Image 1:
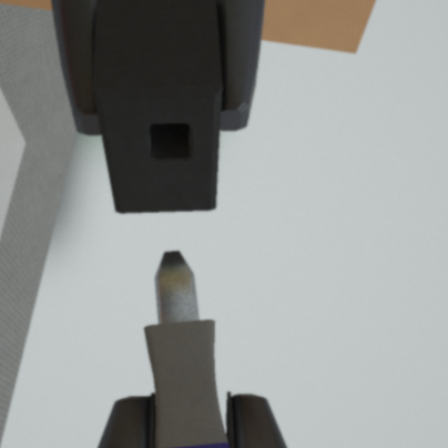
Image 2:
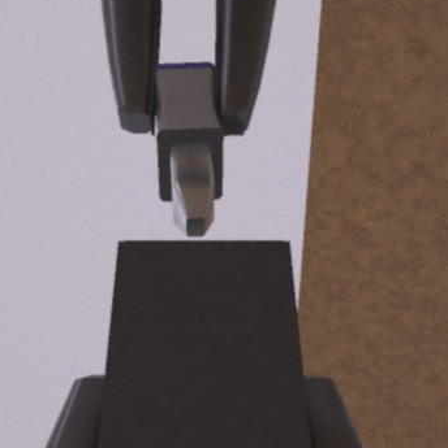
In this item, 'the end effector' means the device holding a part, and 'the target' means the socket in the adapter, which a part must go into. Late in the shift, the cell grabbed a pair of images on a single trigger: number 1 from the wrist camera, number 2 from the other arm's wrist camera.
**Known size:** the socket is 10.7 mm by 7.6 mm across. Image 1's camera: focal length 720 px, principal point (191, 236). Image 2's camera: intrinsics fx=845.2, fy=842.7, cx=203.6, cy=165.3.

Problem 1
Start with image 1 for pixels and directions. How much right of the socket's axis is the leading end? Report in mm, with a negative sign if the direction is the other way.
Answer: 0
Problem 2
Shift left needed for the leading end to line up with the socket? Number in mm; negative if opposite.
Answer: 0
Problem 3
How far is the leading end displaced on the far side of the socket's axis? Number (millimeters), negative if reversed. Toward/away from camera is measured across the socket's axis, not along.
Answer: 7
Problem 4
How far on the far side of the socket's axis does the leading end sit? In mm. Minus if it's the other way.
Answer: 7
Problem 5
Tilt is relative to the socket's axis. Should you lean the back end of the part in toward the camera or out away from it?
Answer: toward
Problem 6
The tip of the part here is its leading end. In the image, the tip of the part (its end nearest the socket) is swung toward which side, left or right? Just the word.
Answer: left
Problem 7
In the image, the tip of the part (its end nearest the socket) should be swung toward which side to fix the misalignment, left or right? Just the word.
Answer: right
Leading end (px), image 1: (172, 256)
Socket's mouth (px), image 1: (170, 143)
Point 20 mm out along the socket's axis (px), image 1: (172, 237)
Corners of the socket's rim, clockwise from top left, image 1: (147, 125), (190, 124), (190, 159), (151, 160)
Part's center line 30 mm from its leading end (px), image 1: (188, 425)
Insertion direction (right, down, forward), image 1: [-0.04, -0.87, 0.50]
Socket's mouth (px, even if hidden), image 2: (192, 300)
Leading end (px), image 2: (195, 227)
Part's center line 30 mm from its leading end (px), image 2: (186, 117)
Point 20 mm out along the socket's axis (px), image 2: (193, 199)
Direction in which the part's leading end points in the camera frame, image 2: [0.06, 0.64, -0.77]
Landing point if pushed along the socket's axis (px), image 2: (194, 328)
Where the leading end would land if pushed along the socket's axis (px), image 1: (169, 164)
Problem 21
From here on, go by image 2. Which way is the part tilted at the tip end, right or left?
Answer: Right
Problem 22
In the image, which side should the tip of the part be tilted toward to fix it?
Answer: Left
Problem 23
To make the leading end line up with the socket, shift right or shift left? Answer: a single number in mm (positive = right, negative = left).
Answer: 0
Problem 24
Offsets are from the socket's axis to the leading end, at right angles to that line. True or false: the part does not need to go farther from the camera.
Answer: True
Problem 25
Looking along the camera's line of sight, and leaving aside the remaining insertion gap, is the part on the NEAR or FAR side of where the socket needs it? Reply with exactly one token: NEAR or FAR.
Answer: FAR
